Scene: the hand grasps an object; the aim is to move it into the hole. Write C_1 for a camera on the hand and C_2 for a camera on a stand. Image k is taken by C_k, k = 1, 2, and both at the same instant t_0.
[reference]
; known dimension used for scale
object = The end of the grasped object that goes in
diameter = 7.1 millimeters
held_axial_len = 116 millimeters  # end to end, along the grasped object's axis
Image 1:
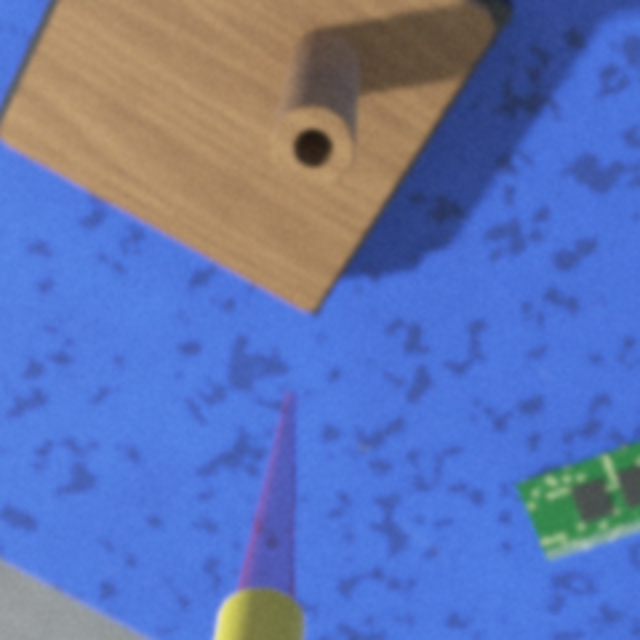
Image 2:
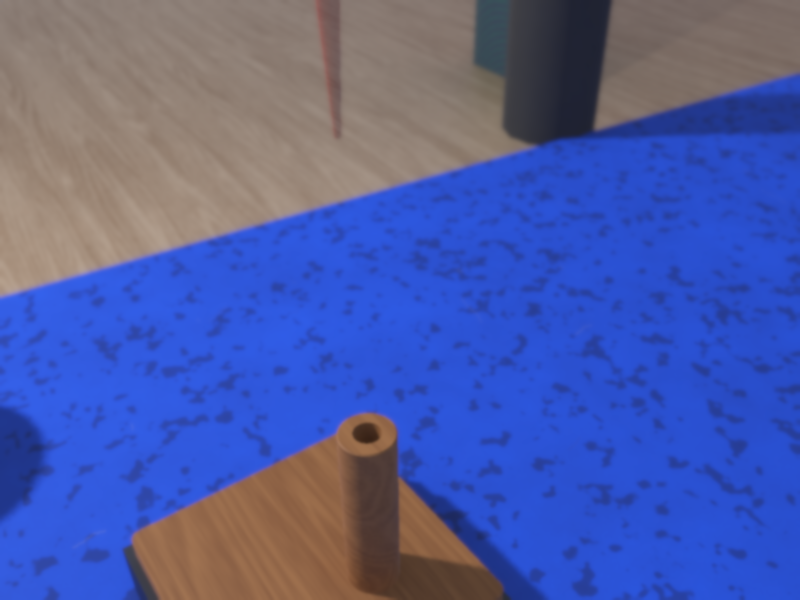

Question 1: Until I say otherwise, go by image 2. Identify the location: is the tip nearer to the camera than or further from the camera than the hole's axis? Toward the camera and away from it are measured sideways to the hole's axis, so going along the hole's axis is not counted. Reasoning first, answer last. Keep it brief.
Image 2: tip at [337, 137], hole at [367, 432]
Image 1: tip at [292, 393], hole at [313, 148]
Let g be the gap along the axis, d the offset away from image 2's camera, and s the offset to the right in image 2
s ≈ -3.1 mm
In image 2 it looks 56.2 mm out along the axis: 0.72 g + 0.7 d + 0.01 s = 56.2
In image 1 it looks 34.7 mm out along the axis: 0.32 g - 0.77 d - 0.56 s = 34.7
Solving: g = 85.3 mm, d = -7.4 mm
Answer: nearer
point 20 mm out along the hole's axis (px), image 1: [308, 184]
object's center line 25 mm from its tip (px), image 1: [279, 487]
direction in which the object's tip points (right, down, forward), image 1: [0.01, -0.58, 0.82]
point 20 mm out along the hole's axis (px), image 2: [364, 374]
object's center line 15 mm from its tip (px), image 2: [332, 59]
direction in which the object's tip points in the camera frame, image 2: [0.02, 0.82, 0.58]
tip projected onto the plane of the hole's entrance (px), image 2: [356, 453]
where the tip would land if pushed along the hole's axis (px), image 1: [316, 187]
